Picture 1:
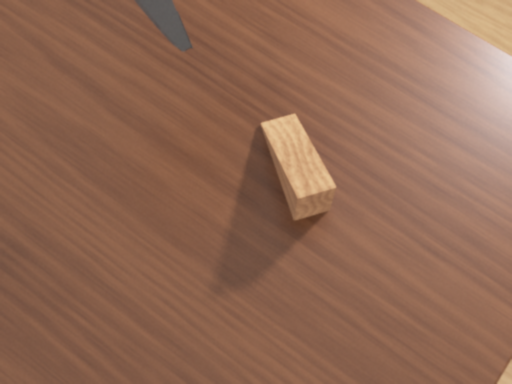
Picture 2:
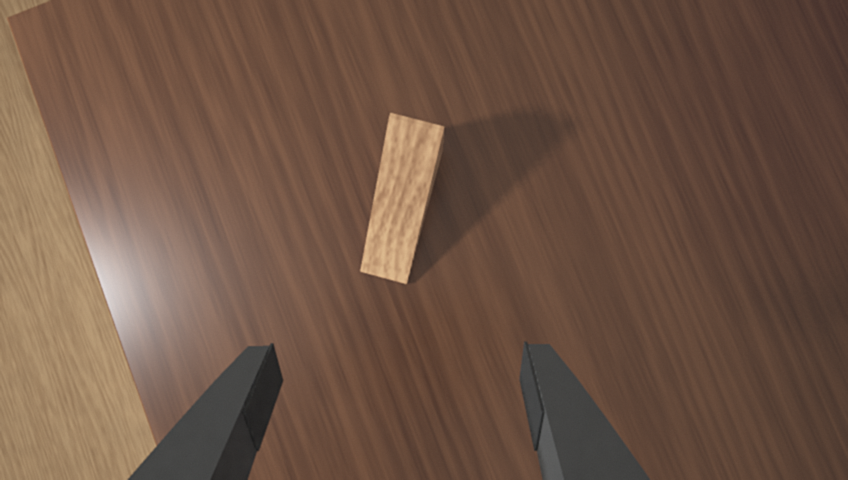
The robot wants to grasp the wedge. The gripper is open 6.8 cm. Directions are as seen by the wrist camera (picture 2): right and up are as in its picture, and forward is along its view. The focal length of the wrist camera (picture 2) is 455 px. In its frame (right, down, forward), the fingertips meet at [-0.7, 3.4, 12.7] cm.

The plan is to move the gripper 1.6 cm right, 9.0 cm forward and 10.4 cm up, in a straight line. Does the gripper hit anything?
No

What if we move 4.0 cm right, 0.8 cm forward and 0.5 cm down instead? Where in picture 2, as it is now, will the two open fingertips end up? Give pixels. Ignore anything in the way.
[421, 371] and [651, 370]

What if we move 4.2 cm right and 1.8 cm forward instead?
[426, 347] and [640, 345]

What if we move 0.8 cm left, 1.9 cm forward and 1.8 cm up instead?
[273, 289] and [484, 288]

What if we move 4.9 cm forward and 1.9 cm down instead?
[318, 377] and [494, 377]
